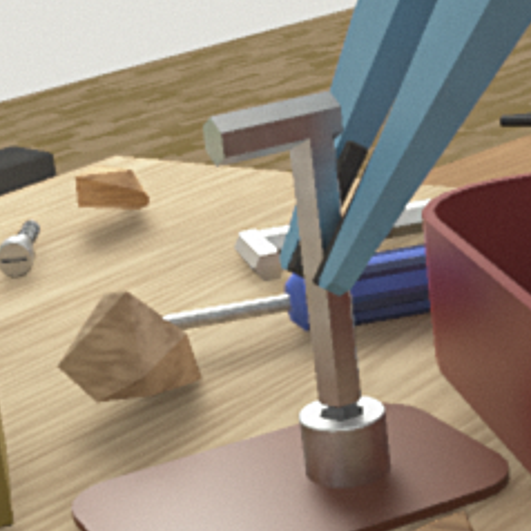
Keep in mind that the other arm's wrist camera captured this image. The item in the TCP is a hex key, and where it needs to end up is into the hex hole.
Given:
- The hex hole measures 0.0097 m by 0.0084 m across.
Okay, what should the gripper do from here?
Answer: It's lined up and straight, so guide it straight in.
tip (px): (340, 400)
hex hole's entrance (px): (341, 411)
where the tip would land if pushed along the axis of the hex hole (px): (341, 411)
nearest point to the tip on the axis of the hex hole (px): (340, 400)
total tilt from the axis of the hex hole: 0°
